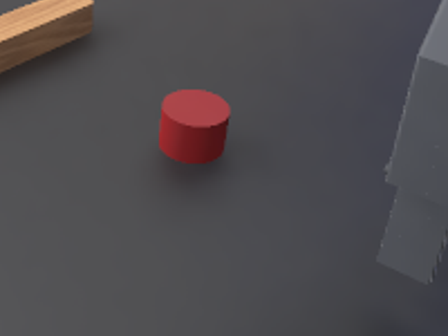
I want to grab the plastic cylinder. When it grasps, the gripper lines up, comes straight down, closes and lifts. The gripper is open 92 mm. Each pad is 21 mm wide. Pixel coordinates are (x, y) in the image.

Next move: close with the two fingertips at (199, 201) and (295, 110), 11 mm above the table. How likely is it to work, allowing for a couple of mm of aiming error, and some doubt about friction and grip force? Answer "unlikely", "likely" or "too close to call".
unlikely
